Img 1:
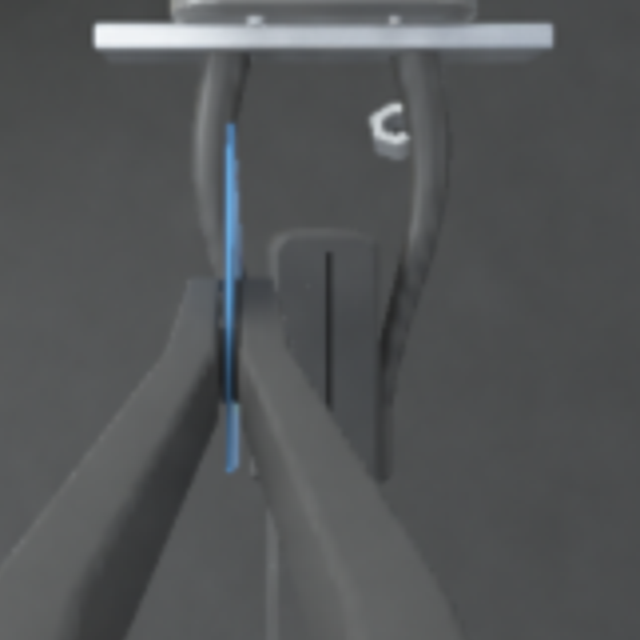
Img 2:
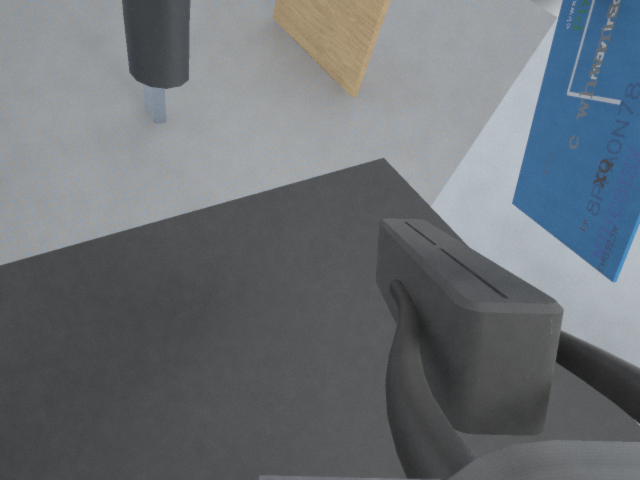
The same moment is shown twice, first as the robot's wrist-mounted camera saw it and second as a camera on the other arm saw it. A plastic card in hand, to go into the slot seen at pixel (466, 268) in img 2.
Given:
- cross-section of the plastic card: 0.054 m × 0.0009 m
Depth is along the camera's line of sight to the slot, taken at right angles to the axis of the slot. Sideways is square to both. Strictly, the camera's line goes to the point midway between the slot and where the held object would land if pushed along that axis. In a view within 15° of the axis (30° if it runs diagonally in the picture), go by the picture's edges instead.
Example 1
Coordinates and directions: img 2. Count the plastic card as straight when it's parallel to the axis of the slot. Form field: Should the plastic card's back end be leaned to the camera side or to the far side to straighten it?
The back end should be leaned 12° to the far side.

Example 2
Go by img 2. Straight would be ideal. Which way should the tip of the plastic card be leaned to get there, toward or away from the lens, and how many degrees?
Toward the lens, 12°

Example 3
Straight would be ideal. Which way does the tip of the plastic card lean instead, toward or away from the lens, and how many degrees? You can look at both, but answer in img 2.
Away from the lens, 12°

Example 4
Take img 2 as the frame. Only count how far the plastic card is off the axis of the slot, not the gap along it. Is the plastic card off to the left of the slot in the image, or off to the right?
It's off to the right.

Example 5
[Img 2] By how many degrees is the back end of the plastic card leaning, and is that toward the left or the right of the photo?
6°, toward the right.

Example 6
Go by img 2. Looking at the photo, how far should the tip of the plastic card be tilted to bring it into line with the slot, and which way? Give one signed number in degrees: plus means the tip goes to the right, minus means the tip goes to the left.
6°

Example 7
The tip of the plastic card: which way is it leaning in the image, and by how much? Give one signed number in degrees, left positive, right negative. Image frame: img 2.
6°
